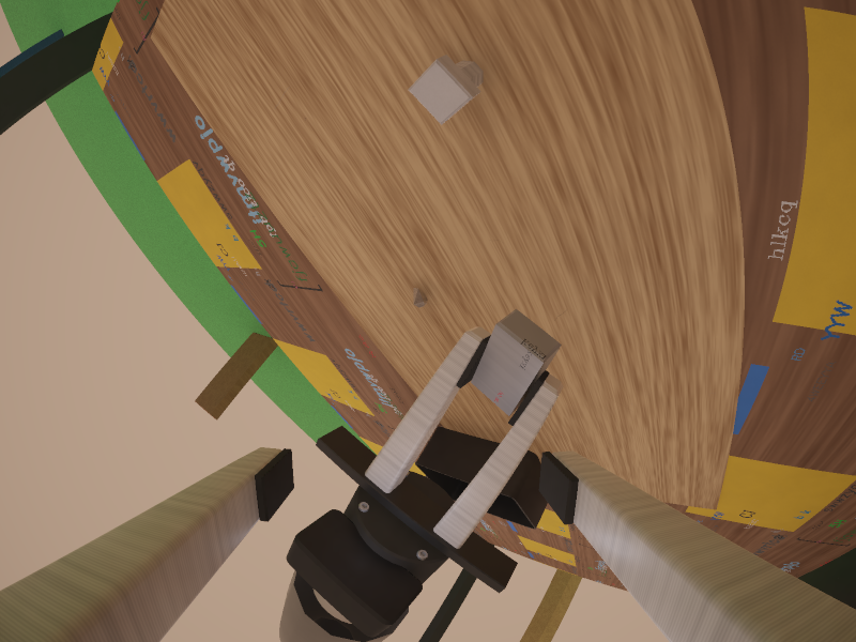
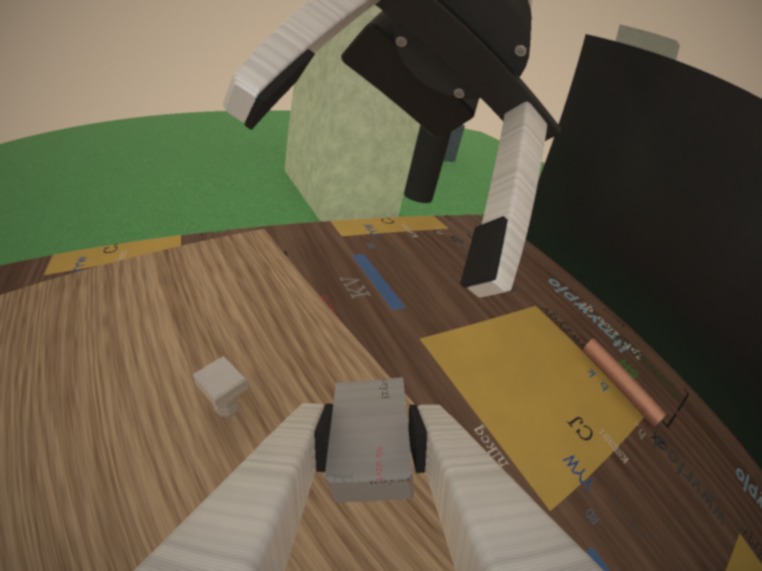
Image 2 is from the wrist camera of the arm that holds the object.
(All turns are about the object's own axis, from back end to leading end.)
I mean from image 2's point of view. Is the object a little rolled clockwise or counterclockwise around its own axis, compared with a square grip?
counterclockwise
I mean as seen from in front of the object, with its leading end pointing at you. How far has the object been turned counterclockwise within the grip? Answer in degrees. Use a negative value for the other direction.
-7
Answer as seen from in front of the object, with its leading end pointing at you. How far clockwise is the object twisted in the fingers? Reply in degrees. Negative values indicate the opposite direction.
7
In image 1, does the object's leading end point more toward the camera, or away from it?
toward
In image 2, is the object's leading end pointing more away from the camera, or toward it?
away
